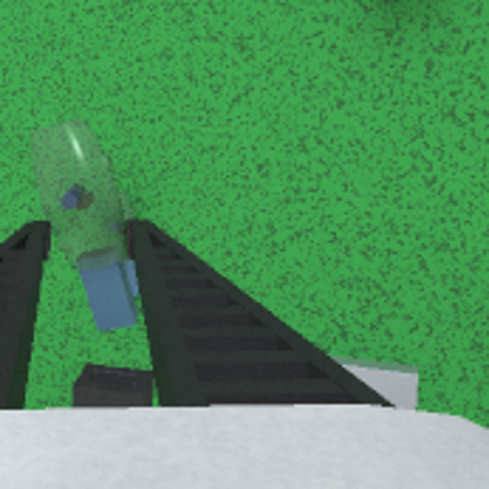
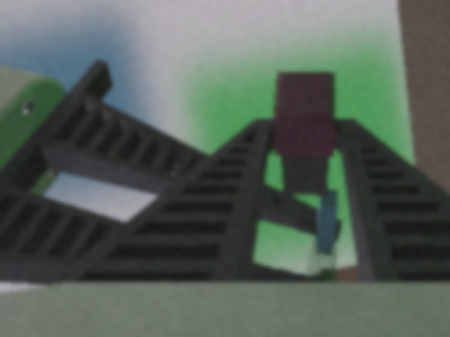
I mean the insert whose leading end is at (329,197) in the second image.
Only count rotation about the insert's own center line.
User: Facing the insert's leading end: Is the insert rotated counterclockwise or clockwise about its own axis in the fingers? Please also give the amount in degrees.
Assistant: counterclockwise, 13°
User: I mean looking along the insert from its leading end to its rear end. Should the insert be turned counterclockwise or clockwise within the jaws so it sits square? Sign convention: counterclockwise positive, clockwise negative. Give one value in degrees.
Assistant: -13
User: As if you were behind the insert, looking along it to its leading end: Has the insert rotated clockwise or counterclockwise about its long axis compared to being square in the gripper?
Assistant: clockwise
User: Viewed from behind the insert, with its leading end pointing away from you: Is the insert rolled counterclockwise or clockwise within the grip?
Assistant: clockwise
